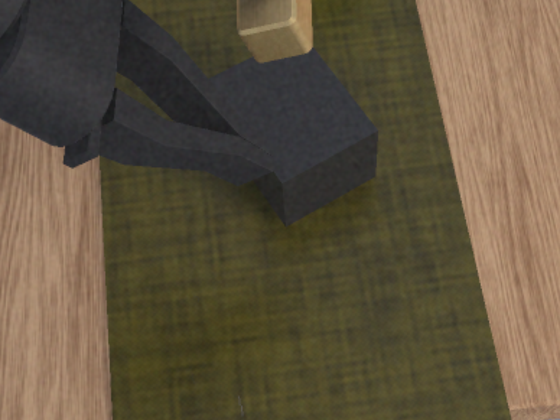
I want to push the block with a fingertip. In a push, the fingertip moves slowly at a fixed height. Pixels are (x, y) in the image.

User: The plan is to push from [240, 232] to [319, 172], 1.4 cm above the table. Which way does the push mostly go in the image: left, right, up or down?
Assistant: right

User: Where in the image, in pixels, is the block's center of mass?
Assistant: [293, 128]

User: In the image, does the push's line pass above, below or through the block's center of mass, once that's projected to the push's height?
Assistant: Below it

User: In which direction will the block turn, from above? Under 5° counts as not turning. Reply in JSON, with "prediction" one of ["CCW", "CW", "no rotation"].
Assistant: {"prediction": "CCW"}
